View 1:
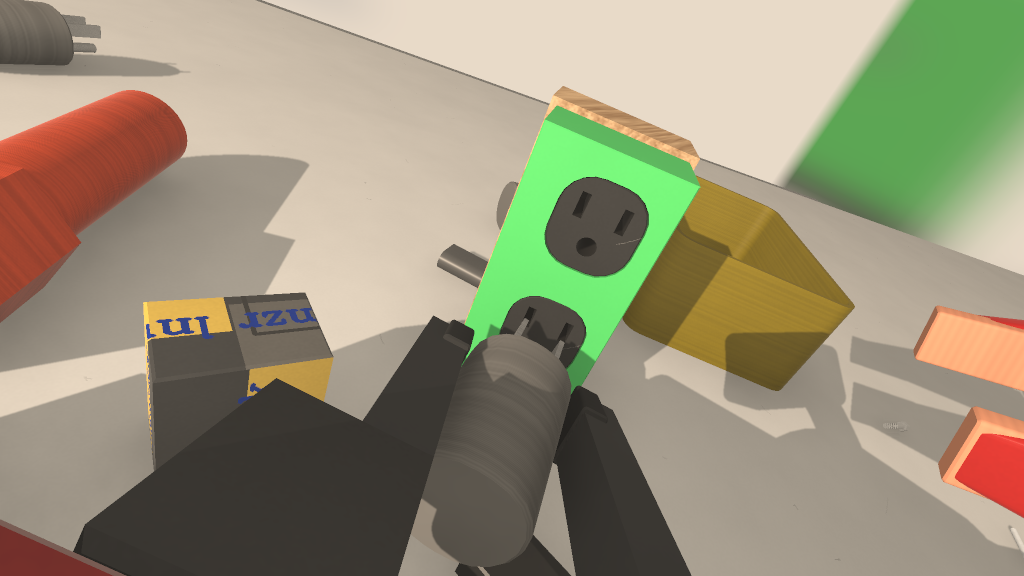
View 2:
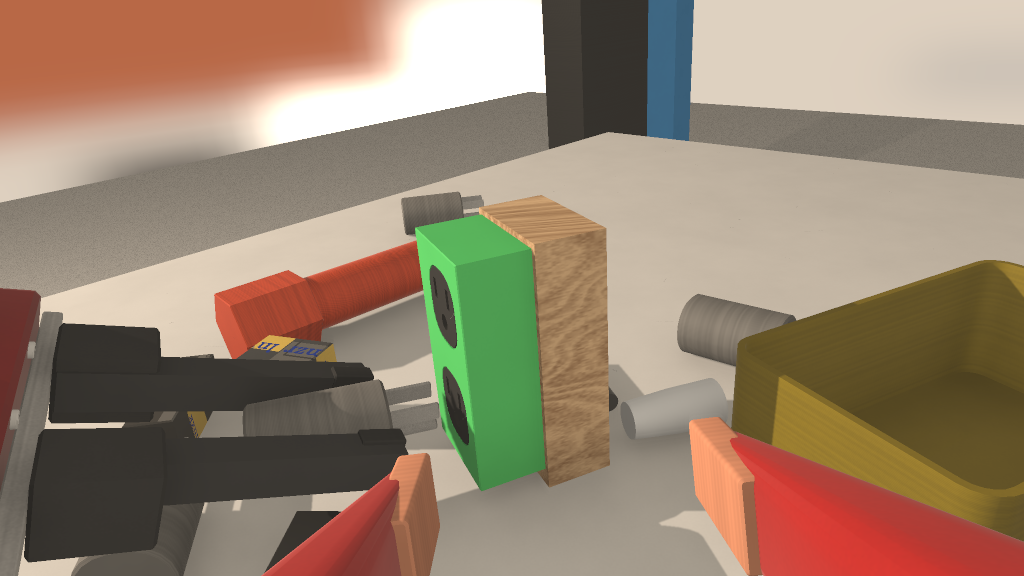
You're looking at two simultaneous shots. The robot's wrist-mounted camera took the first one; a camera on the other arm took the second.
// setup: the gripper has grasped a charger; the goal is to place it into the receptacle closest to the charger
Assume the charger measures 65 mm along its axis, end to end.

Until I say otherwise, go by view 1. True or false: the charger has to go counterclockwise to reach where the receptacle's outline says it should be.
True.

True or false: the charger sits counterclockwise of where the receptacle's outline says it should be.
False.

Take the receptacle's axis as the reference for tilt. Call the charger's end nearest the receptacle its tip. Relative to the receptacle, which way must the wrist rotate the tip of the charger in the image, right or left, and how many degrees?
Left, 5 degrees

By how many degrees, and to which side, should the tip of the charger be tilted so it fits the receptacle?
5° to the left

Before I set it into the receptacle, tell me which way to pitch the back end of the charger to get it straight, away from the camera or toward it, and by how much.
Away from the camera by 3°

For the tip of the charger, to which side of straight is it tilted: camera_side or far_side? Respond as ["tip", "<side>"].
["tip", "far_side"]

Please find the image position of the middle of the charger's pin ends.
[532, 348]

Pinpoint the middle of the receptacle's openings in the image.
[541, 337]

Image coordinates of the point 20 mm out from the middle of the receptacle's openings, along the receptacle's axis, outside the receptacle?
[530, 374]

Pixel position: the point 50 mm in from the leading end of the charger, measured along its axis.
[480, 461]

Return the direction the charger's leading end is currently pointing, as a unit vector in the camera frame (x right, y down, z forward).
[0.27, -0.39, 0.88]

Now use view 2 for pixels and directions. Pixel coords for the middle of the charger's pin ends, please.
[435, 410]

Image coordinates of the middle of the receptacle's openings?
[455, 405]

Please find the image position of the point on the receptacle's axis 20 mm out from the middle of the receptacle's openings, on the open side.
[403, 421]

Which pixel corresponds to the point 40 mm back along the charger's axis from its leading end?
[324, 433]

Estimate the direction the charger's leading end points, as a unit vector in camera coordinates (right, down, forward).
[0.95, -0.15, 0.29]

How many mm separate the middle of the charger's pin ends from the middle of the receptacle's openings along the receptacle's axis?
7.2 mm

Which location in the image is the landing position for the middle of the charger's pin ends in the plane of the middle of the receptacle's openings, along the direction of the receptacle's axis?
[453, 404]

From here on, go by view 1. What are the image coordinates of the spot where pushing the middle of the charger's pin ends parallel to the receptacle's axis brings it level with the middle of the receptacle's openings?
[535, 335]
